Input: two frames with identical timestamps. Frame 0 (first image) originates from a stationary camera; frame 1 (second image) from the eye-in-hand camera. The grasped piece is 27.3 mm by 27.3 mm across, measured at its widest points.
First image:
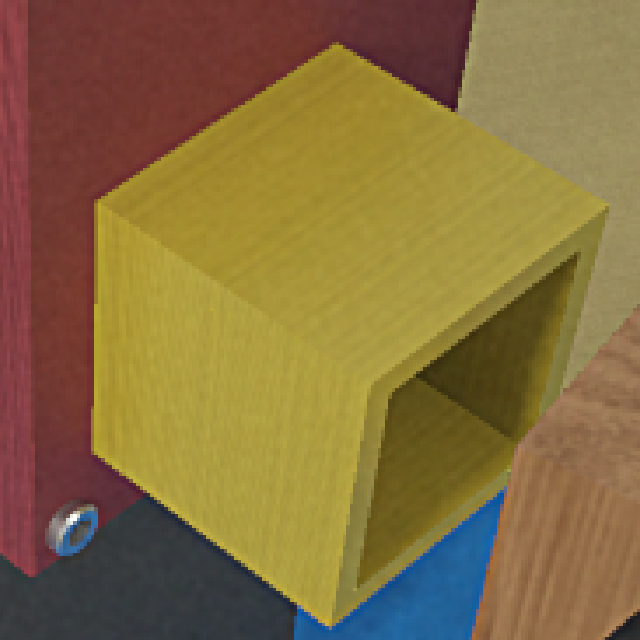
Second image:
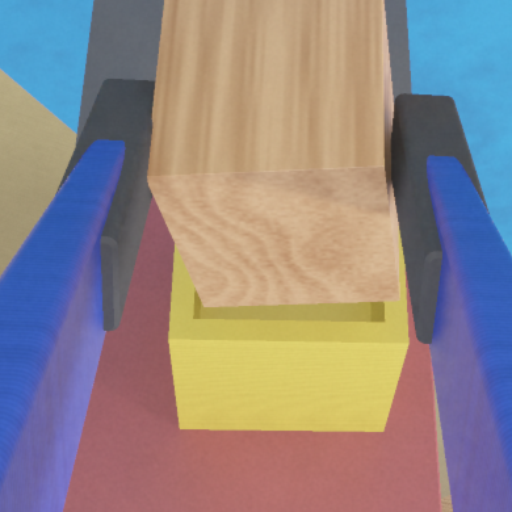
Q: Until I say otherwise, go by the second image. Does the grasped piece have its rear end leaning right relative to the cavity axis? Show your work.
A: Leading end at [303, 219]
30 mm back along its center line: [273, 96]
If it were straight, that would be at [314, 91]
The difference has a component of 40.6 px left
At about 8.19 px/mm, that's 40.6 / 8.19 = 5.0 mm
Its rear end leans asin(5.0 / 30) = 10° that way, so its leading end points right
So: No
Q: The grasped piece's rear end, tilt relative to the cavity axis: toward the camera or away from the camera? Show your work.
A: If it were straight, the grasped piece would be seen about 32° from end-on
It's seen about 31° from end-on
Its rear end leans 32 - 31 = 1° toward the camera, so its leading end points away from the camera
So: Toward
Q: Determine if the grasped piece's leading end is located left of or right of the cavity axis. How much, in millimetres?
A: Right, 1.8 mm
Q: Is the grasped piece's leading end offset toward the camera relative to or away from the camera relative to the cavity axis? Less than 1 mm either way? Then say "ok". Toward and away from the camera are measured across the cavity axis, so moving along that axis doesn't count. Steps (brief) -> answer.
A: The second image: leading end at [303, 219], cavity at [290, 237]
The first image: leading end at [561, 468], cavity at [464, 424]
Let g be the gap along the axis, d the offset away from the second image's camera, and s the offset to the right in the second image
s ≈ 1.8 mm
In the second image it looks 2.8 mm out along the axis: 0.51 g + 0.86 d - 0.01 s = 2.8
In the first image it looks 10.2 mm out along the axis: 0.93 g + 0.26 d - 0.26 s = 10.2
Solving: g = 12.7 mm, d = -4.2 mm
So: Toward
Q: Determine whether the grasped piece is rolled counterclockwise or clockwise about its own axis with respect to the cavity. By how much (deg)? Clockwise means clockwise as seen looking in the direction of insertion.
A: Clockwise, 1°
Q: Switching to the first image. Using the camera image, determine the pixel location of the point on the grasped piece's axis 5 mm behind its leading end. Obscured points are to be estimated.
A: [606, 489]
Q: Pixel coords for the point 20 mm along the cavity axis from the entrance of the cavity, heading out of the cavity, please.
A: [621, 529]
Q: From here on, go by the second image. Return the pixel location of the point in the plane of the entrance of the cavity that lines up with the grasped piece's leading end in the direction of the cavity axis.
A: [299, 261]
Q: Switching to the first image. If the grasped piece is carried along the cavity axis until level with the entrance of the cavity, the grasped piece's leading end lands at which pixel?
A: [461, 402]
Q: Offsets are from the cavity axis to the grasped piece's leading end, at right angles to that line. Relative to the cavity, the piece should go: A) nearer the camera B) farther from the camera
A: B
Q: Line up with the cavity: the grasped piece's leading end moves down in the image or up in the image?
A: Down
